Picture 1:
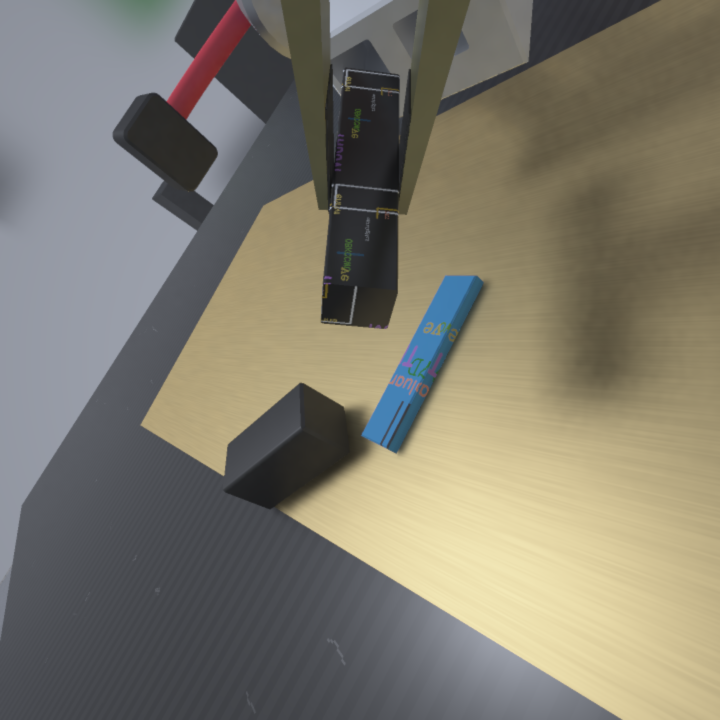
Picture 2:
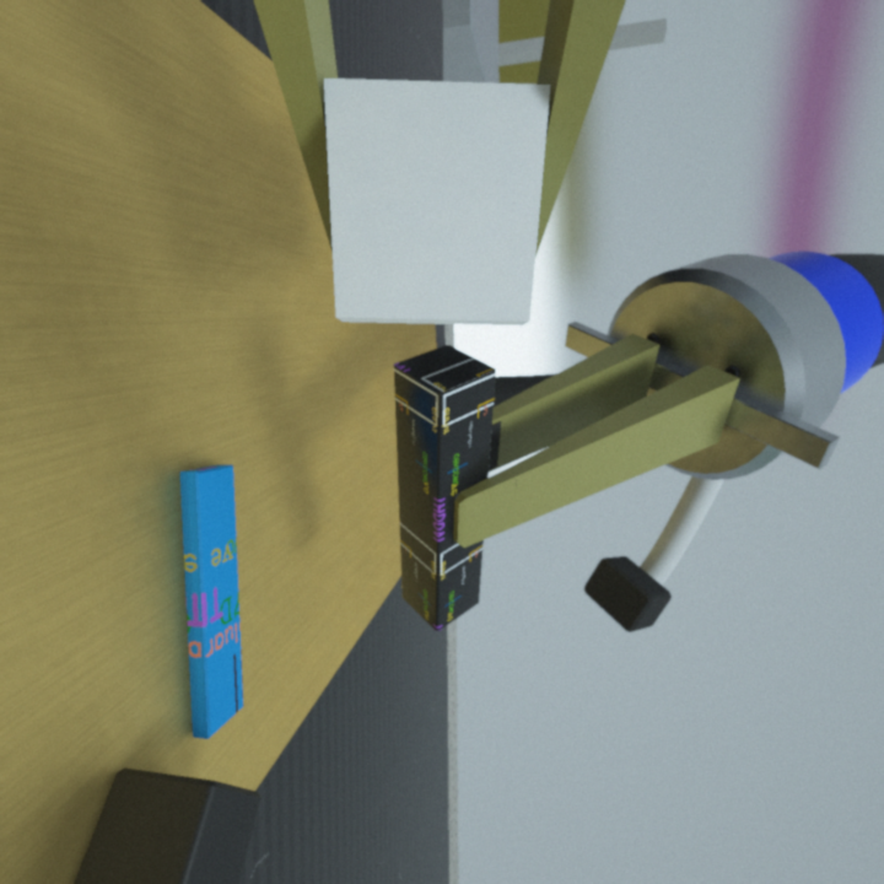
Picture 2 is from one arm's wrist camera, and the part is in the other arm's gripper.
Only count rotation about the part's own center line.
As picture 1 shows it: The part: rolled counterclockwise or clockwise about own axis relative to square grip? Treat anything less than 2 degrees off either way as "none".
Clockwise
